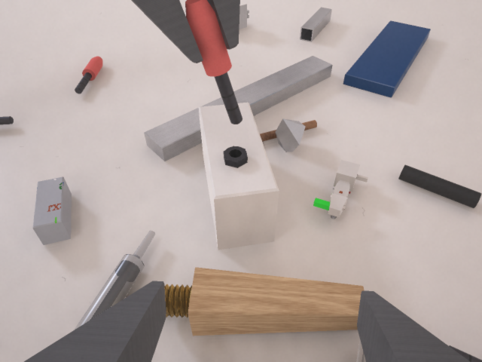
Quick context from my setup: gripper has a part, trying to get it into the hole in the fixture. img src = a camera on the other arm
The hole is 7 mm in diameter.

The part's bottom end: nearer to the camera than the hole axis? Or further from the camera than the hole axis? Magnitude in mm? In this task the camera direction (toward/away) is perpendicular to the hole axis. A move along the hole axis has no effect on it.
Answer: Nearer, 4.6 mm
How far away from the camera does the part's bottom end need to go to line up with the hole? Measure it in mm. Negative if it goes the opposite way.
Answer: 4.6
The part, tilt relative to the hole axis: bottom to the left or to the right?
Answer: Right
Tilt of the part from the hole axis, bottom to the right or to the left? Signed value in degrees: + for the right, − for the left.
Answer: 15
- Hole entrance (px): (235, 153)
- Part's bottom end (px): (237, 121)
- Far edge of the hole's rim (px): (235, 149)
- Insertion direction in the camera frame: [-0.01, 0.71, 0.70]
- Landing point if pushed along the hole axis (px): (237, 158)
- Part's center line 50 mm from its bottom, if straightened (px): (235, 21)
